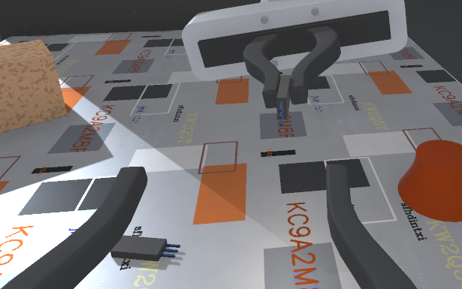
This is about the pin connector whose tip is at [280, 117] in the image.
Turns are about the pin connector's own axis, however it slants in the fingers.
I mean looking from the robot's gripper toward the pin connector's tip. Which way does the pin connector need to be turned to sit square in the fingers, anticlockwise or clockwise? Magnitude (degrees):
Clockwise, 9°
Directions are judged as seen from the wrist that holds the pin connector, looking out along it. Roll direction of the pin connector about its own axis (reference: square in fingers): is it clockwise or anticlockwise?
Anticlockwise
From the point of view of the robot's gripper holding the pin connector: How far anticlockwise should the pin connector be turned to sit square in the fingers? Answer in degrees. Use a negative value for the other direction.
-9
